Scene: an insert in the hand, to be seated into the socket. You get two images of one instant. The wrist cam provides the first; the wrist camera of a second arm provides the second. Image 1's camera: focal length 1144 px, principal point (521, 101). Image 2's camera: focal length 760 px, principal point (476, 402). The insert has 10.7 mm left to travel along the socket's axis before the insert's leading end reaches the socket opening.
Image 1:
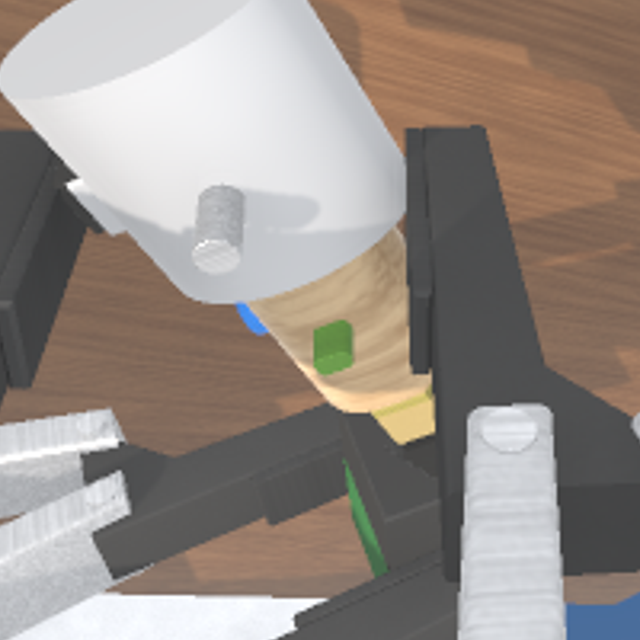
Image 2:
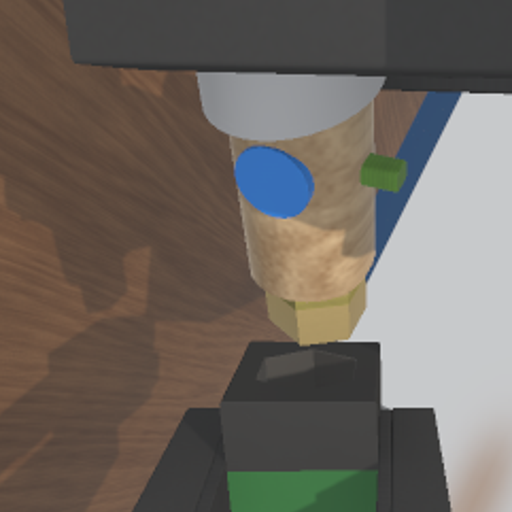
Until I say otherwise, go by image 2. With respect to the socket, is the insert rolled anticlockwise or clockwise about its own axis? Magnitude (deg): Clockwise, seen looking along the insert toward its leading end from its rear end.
clockwise, 17 degrees
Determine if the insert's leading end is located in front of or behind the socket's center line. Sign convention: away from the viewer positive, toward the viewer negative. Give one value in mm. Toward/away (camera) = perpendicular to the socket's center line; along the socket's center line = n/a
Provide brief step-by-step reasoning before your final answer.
Image 2: leading end at (318, 316), socket at (307, 368)
Image 1: leading end at (422, 397), socket at (444, 428)
Let g be the gap along the axis, d the offset away from image 2's camera, and s the offset to the right in image 2
s ≈ 2.2 mm
In image 2 it looks 8.3 mm out along the axis: 0.92 g + 0.39 d = 8.3
In image 1 it looks -2.8 mm across the axis (right is positive): 0.91 d + 0.41 s = -2.8
Solving: g = 10.7 mm, d = -4.1 mm
=> -4.1
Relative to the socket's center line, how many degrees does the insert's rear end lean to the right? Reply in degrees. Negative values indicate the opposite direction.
-2
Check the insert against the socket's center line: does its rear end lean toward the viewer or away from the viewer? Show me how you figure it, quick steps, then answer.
If it were straight, the insert would be seen about 71° from end-on
It's seen about 49° from end-on
Its rear end leans 71 - 49 = 22° toward the viewer, so its leading end points away from the viewer
=> toward
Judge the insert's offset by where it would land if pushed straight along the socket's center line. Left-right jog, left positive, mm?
2.2 mm
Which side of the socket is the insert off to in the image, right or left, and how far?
Right, 2.2 mm
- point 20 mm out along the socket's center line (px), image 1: (437, 328)
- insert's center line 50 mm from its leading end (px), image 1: (244, 160)
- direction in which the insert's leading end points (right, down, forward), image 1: [0.34, 0.69, 0.63]
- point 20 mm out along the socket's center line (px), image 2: (301, 252)
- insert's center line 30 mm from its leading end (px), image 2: (304, 141)
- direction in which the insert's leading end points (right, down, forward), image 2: [-0.09, 0.68, 0.73]
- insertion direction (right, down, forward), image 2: [-0.04, 0.90, 0.43]
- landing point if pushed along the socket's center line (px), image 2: (321, 377)
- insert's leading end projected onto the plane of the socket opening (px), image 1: (426, 449)
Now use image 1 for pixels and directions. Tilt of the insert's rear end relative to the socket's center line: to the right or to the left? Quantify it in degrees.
left, 21 degrees
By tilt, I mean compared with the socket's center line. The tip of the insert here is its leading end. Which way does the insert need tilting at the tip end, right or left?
Left
